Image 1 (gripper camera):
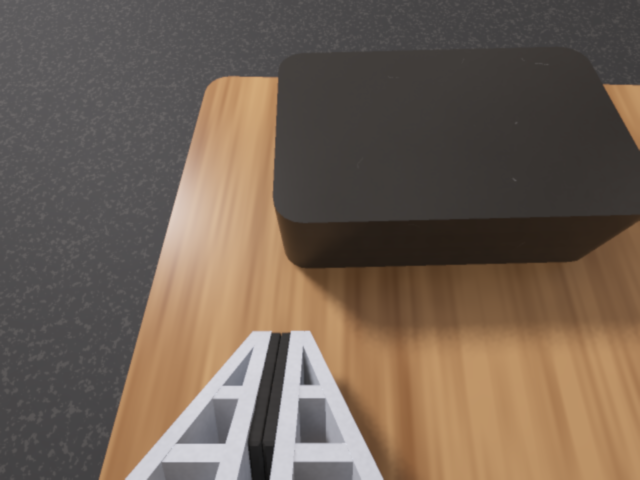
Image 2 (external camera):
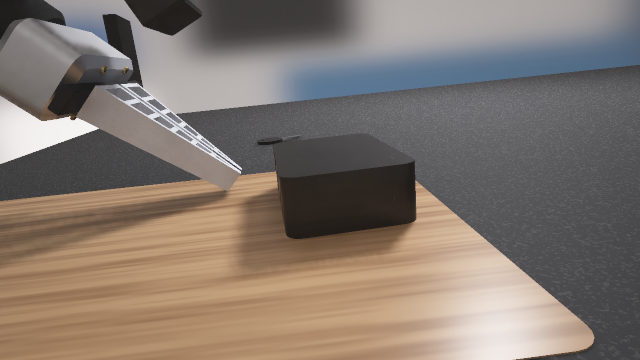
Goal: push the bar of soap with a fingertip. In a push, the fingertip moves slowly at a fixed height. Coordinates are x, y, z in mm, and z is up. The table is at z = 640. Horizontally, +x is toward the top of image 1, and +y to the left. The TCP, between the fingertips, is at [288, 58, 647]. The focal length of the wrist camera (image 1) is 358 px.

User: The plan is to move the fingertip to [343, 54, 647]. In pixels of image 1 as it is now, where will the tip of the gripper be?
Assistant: [303, 173]

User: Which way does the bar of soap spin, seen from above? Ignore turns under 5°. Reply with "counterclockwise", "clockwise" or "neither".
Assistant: clockwise

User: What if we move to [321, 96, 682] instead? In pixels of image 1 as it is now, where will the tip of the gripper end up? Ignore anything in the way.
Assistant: [77, 155]
